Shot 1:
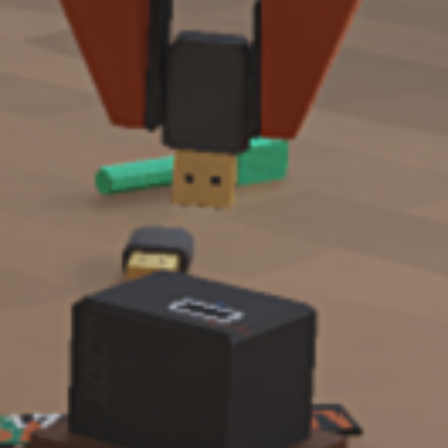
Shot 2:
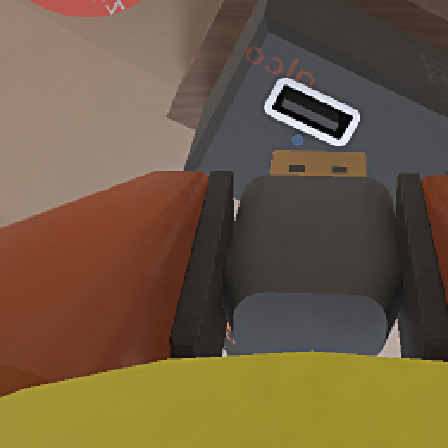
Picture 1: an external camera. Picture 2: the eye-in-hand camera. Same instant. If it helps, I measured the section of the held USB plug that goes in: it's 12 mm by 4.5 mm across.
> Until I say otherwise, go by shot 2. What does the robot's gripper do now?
Tilt the held USB plug's rear end 3° away from the viewer, pivoting on its leading end. Turn it 26° clockwise, as seen from its rear end. Move the held USB plug 1.2 mm to the left and 3.2 mm away from the viewer. Then push it straight in.
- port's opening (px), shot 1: (205, 311)
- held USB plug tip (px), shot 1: (202, 203)
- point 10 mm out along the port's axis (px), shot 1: (208, 263)
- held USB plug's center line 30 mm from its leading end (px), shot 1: (210, 59)
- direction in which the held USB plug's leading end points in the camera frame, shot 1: [-0.07, 0.95, 0.32]
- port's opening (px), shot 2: (312, 112)
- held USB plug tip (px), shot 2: (319, 165)
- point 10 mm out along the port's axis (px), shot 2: (311, 141)
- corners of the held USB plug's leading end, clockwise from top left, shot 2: (273, 149), (365, 151), (364, 182), (273, 180)
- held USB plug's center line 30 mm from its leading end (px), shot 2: (311, 300)
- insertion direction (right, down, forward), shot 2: [-0.01, -0.36, 0.93]
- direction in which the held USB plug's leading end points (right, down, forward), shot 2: [0.01, -0.31, 0.95]
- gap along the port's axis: 23.3 mm
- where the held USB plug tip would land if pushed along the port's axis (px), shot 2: (320, 94)
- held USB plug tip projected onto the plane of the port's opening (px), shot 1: (197, 315)
